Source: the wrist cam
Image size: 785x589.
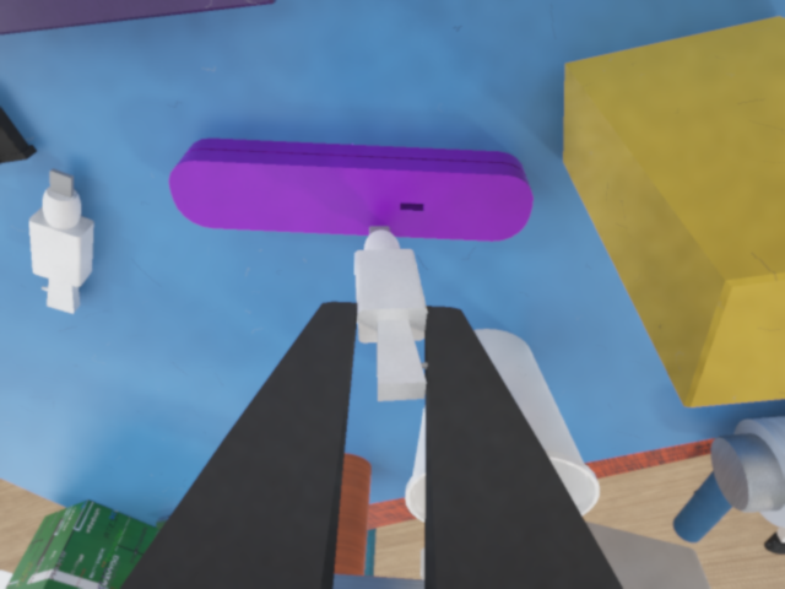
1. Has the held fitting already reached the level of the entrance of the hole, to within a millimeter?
yes

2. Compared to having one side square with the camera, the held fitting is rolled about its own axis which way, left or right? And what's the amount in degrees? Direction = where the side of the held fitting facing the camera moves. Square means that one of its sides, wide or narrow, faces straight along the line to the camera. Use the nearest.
7.6° right

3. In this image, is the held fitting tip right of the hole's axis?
no

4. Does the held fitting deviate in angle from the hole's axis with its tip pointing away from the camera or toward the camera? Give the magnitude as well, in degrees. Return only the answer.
4.8° away

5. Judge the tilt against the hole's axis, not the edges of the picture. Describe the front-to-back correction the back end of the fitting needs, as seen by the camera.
Leaning away from the camera

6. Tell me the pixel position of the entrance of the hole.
[412, 207]

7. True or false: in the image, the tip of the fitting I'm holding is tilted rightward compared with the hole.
False

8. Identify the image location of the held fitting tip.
[379, 228]

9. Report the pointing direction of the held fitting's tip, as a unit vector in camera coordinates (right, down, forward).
[-0.09, -0.62, 0.78]

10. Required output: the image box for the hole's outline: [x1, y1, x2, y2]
[400, 203, 424, 211]

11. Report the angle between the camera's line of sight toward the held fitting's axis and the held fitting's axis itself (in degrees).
30.6

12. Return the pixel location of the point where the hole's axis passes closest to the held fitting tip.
[412, 208]

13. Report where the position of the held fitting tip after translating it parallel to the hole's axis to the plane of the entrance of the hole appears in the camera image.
[379, 227]

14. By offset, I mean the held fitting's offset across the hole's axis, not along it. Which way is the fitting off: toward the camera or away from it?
Away from the camera, 7.0 mm.

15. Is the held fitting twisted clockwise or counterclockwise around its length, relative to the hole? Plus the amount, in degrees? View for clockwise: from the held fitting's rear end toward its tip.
0.0°

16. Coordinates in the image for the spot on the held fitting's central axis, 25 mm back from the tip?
[386, 282]

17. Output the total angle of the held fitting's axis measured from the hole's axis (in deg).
8.4
